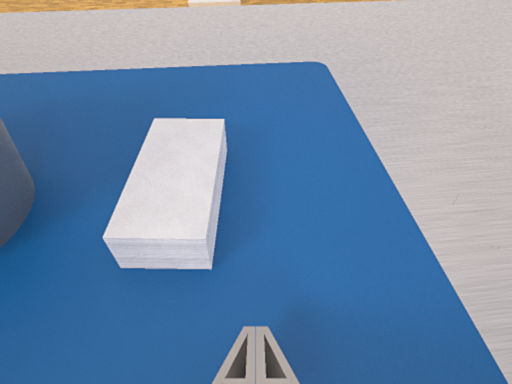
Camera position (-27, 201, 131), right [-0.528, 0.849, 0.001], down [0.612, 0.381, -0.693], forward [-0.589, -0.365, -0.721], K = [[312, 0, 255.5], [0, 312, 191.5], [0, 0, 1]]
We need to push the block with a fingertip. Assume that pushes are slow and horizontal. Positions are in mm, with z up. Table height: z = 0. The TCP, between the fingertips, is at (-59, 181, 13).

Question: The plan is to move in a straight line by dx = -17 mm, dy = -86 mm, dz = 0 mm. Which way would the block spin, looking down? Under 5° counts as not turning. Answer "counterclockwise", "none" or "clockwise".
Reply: clockwise

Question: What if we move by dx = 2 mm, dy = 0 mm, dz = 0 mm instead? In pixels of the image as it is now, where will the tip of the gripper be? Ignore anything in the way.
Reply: (253, 347)

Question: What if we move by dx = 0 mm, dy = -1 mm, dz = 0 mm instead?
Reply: (252, 341)
